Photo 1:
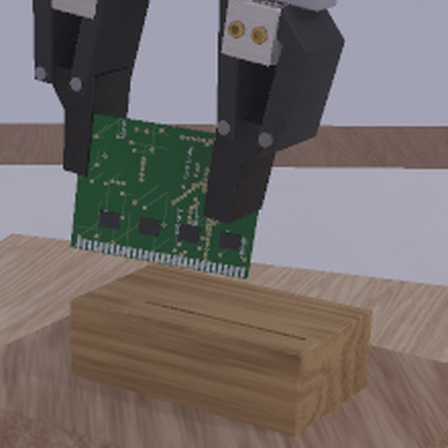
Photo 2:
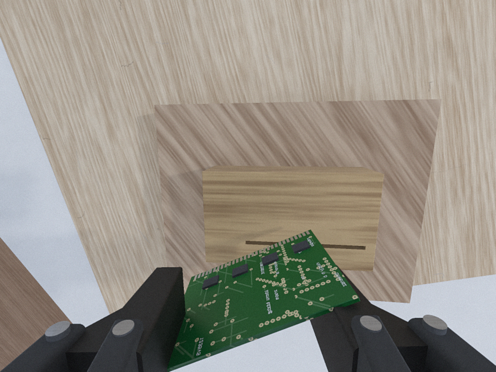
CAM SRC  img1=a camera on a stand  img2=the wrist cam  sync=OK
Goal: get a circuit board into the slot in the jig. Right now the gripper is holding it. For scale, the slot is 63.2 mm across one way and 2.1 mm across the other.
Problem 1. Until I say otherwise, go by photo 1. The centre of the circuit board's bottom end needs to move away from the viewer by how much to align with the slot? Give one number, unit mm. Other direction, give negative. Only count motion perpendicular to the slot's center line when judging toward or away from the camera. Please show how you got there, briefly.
Photo 1: leading end at (158,262), slot at (223,320)
Photo 2: leading end at (250,254), slot at (303,245)
Let g be the gap along the axis, d the offset away from photo 1's camera, and s the offset to the right in photo 1
s ≈ -22.7 mm
In photo 1 it looks 19.1 mm out along the axis: 0.94 g + 0.34 d + 0.01 s = 19.1
In photo 2 it looks -0.9 mm out along the axis: 0.44 g - 0.86 d - 0.24 s = -0.9
Solving: g = 15.1 mm, d = 15.1 mm
So: -15.1

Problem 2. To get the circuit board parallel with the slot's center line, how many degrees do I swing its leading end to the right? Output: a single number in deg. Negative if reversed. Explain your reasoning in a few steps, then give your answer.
Leading end at (158,262)
30 mm back along its center line: (169,179)
If it were straight, that would be at (160,177)
The difference has a component of 9.3 px to the right
At about 2.97 px/mm, that's 9.3 / 2.97 = 3.1 mm
Its rear end leans asin(3.1 / 30) = 6° that way, so its leading end points to the left
So: 6

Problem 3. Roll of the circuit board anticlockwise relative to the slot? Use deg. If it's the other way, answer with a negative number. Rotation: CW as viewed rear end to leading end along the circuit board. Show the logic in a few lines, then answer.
Across its leading end, its midline runs from (73,247) to (244,278)
Matched to the slot, that would run from (88,237) to (232,289)
So it's rolled about 23° anticlockwise
So: 23

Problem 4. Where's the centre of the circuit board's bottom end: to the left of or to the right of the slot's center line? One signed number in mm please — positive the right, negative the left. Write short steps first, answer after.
Leading end at (158,262), slot at (223,320)
Gap along the axis ≈ 15.1 mm
Pushed straight in, it lands at (157,303)
Its miss has a component of 65.8 px to the left
Scale that way ≈ 2.9 px/mm
Offset = 65.8 / 2.9 = 22.7 mm
So: -22.7

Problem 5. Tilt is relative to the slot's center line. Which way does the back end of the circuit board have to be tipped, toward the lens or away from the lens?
Away from the lens

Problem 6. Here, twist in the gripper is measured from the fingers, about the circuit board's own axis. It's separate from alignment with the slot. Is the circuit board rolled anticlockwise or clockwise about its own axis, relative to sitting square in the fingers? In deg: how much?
23° anticlockwise
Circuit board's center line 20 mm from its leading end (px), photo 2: (251,279)
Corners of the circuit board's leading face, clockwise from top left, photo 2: (193,275), (308,230), (309,232), (194,278)
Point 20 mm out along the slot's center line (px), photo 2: (309,264)
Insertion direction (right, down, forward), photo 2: [0.11, -0.20, 0.97]
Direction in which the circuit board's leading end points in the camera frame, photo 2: [-0.01, -0.20, 0.98]
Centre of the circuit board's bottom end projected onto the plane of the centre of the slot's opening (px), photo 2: (253,241)

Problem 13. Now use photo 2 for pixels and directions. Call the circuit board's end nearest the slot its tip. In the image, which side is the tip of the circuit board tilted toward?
Left

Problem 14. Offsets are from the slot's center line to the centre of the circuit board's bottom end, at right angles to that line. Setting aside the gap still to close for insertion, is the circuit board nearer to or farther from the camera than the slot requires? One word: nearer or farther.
nearer
